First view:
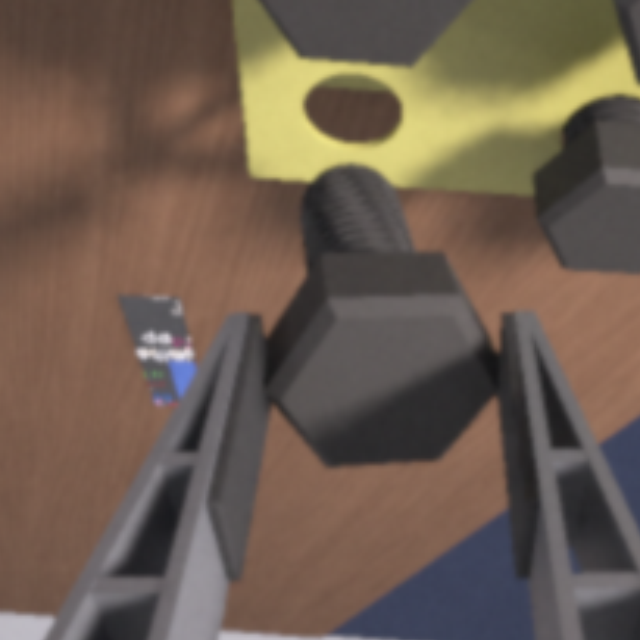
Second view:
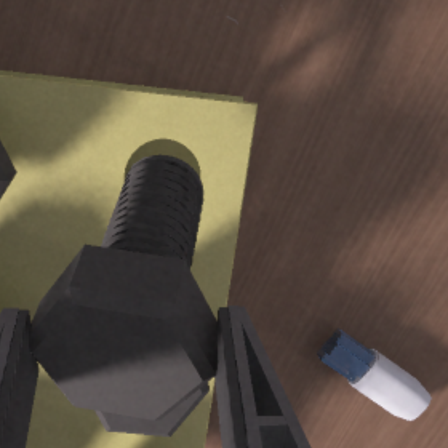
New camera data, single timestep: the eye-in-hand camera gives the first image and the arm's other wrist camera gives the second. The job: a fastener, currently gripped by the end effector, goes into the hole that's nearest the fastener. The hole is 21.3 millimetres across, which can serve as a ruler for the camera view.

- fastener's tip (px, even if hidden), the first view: (349, 207)
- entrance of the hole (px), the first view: (352, 113)
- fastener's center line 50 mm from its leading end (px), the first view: (382, 359)
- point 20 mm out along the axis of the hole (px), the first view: (349, 186)
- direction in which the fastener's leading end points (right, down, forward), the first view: [-0.16, -0.61, 0.77]
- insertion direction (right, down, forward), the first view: [-0.01, -0.87, 0.49]
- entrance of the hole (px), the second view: (162, 179)
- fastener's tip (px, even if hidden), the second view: (164, 190)
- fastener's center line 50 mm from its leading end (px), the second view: (125, 333)
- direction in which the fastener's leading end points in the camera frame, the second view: [0.16, -0.71, 0.68]
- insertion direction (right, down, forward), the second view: [0.00, -0.40, 0.91]
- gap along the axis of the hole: 24.3 mm
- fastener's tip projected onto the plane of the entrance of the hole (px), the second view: (162, 174)
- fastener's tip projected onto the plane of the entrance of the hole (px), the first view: (353, 118)

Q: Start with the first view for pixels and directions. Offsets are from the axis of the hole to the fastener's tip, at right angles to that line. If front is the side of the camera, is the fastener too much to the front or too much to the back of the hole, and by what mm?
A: Too much to the back, 1.3 mm.

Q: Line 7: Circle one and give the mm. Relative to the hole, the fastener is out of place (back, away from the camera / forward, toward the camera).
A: Back, away from the camera, 1.3 mm

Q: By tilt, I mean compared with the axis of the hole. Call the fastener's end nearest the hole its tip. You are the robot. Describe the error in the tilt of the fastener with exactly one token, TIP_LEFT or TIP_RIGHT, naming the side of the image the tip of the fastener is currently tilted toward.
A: TIP_LEFT

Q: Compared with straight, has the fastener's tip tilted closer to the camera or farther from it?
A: Farther from the camera.
